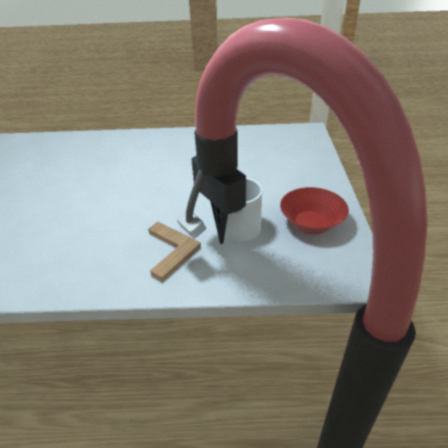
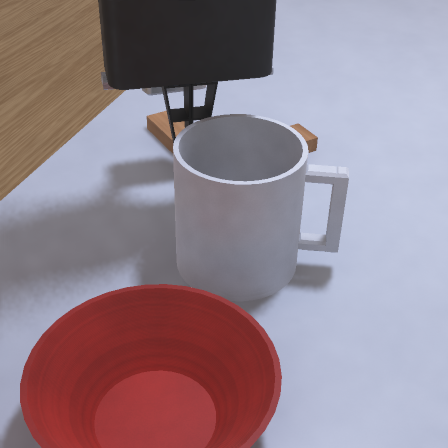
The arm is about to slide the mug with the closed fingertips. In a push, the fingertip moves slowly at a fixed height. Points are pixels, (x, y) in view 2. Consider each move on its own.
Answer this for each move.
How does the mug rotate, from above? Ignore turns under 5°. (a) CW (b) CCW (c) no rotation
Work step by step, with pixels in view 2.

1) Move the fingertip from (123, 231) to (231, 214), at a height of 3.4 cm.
Center of mass: (246, 216)
Looking along the push, its line passes 1.3 cm left of the center of mass.
Pushing on the left turns it clockwise.
Answer: a

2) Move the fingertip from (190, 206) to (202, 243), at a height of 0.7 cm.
Center of mass: (246, 216)
Looking along the push, its line passes 2.8 cm right of the center of mass.
Pushing on the right turns it counterclockwise.
Answer: b

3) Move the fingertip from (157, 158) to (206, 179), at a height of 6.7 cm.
Center of mass: (246, 216)
Looking along the push, its line passes 1.3 cm right of the center of mass.
Pushing on the right turns it counterclockwise.
Answer: b

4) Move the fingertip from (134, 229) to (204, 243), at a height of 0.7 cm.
Center of mass: (246, 216)
Looking along the push, its line passes 0.1 cm left of the center of mass.
That leaves almost no lever to turn it.
Answer: c

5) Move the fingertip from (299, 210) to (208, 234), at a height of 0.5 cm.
Center of mass: (246, 216)
Looking along the push, its line passes 3.3 cm right of the center of mass.
Pushing on the right turns it counterclockwise.
Answer: b

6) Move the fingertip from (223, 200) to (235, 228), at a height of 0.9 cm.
Center of mass: (246, 216)
The line of the push goes through the center of mass.
That leaves almost no lever to turn it.
Answer: c
